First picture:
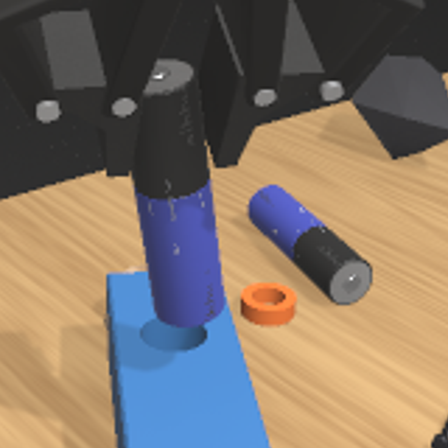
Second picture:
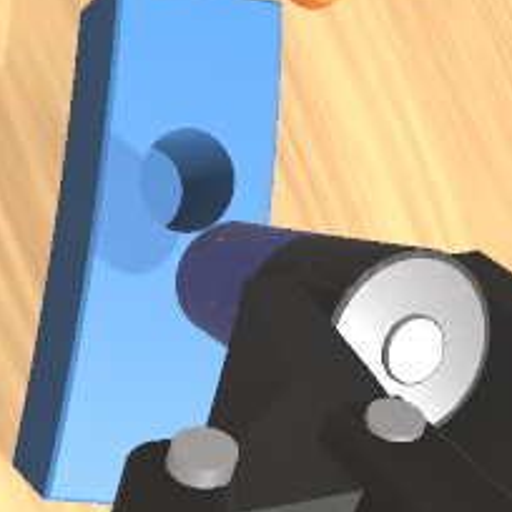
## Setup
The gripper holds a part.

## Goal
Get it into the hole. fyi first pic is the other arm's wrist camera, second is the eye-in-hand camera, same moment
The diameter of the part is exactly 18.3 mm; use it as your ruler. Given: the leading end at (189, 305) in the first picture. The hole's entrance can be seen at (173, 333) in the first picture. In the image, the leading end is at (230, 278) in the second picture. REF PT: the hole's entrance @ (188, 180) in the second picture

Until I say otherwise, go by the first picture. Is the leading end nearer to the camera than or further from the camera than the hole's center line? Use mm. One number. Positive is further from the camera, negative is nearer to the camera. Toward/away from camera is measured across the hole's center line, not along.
-17
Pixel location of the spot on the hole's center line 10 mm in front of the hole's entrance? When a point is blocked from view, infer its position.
(174, 302)
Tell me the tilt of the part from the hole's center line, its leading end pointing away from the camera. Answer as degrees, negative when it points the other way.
7
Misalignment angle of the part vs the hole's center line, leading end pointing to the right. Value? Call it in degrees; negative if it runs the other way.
8
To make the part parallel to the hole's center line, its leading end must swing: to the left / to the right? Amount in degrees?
8° left
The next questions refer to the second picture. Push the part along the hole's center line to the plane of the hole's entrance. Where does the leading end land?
(185, 276)
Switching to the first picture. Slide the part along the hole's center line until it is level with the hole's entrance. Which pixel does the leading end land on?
(187, 367)
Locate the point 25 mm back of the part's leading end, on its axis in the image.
(178, 224)
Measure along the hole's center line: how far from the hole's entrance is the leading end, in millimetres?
19 mm
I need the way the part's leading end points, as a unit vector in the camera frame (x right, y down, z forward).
[0.15, 0.84, 0.52]
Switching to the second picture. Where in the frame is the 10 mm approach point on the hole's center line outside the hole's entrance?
(210, 175)
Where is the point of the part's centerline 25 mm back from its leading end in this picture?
(279, 298)
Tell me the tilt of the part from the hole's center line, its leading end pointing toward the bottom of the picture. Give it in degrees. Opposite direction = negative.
-4
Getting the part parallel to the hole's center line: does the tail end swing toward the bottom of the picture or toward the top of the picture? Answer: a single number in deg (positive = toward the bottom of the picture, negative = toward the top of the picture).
-4
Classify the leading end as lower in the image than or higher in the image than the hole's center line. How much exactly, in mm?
17 mm lower
